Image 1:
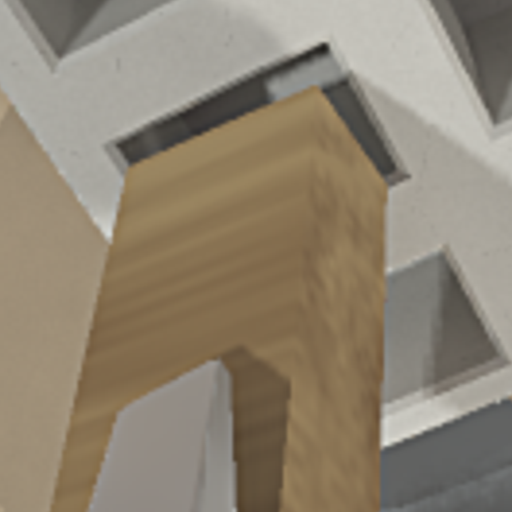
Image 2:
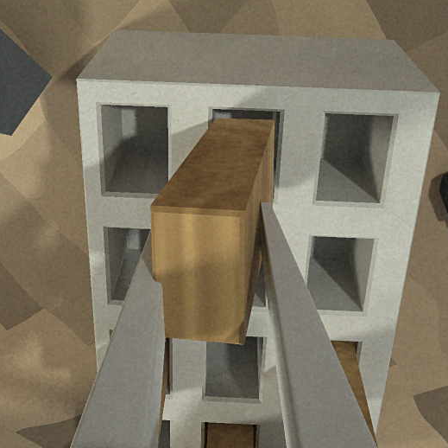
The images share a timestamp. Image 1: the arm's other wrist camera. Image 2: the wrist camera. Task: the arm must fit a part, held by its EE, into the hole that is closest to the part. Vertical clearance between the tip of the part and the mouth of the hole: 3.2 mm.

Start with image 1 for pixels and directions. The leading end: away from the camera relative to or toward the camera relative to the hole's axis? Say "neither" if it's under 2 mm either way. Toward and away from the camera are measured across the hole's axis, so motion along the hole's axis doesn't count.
neither
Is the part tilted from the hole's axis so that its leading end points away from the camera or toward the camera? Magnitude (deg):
Toward, 11°
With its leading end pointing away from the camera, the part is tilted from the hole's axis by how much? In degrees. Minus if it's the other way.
-11
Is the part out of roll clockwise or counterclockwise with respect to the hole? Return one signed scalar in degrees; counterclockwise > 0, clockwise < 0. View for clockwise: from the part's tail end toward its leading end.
+3
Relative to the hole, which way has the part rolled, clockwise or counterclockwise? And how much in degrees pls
Counterclockwise, 3°
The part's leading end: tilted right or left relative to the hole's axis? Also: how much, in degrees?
Right, 4°
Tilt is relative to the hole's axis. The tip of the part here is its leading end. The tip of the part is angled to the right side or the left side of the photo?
It is angled to the right side.
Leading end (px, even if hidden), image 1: (257, 171)
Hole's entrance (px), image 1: (257, 161)
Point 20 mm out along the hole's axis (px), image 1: (256, 245)
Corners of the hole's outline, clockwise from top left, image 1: (114, 148), (326, 44), (399, 174), (194, 268)
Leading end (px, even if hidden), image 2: (245, 161)
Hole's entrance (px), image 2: (244, 156)
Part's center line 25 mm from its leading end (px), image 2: (233, 189)
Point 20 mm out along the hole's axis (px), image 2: (244, 188)
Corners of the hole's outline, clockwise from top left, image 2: (212, 110), (280, 112), (273, 200), (210, 197)
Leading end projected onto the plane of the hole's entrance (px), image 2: (245, 157)
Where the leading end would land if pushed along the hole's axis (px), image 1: (257, 159)
